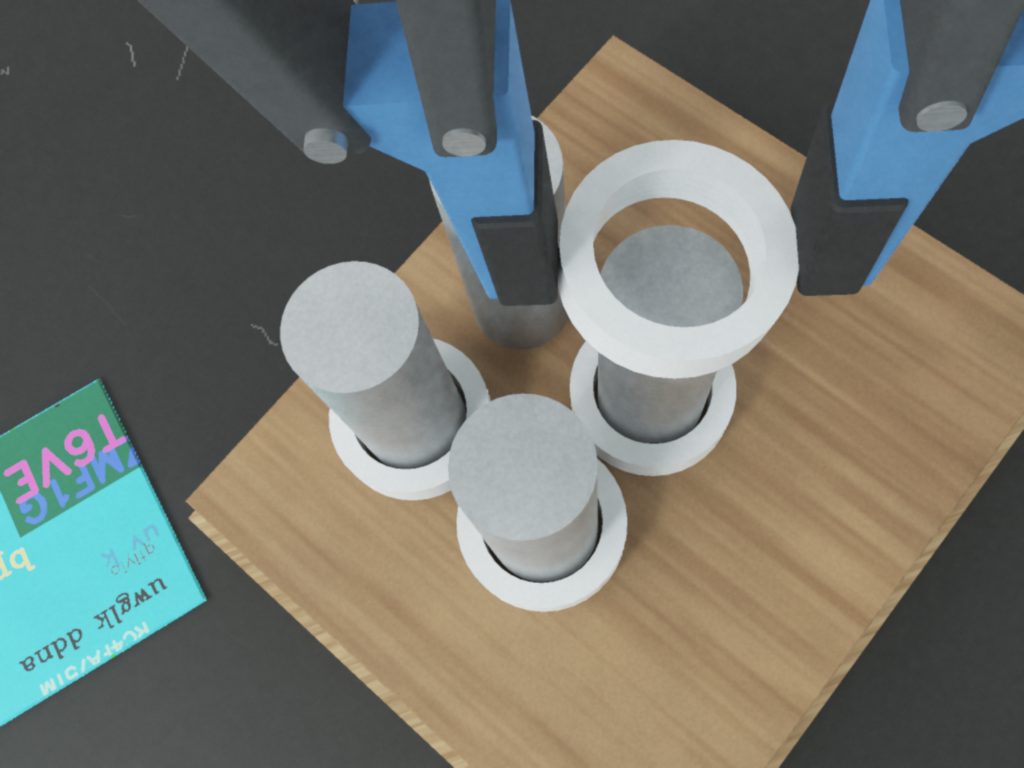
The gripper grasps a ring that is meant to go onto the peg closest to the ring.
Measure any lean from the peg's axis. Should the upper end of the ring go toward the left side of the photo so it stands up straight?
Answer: Yes
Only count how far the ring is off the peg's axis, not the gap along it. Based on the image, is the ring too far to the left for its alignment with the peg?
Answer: Yes
